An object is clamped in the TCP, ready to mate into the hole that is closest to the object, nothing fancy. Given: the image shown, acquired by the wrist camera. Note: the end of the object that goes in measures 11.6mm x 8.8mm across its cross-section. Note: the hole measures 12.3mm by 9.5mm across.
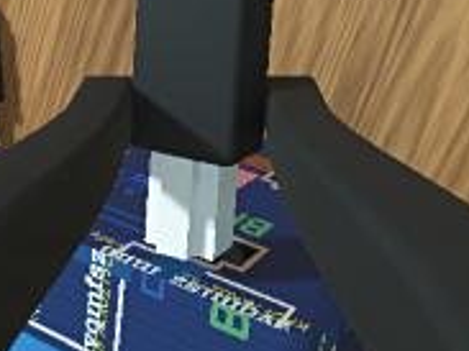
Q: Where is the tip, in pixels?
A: (188, 244)

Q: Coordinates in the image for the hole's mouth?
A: (217, 245)

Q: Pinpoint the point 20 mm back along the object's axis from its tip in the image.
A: (197, 116)

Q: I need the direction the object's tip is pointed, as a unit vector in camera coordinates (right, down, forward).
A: [-0.07, 0.99, 0.08]

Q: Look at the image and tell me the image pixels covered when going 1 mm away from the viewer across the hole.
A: 3.0

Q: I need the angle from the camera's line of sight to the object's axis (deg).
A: 67°

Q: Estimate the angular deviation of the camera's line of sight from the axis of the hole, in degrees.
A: 62°

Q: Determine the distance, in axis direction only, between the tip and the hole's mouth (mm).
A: 4 mm

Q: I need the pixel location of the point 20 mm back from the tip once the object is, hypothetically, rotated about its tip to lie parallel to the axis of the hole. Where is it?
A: (202, 120)

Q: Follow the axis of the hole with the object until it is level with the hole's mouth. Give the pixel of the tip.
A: (186, 266)

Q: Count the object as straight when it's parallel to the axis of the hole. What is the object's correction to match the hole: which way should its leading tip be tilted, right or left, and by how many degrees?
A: Left, 2 degrees

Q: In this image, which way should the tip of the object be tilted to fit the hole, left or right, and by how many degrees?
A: Left, 2 degrees

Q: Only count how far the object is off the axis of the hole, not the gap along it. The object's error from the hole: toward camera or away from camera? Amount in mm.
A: Toward camera, 8 mm.
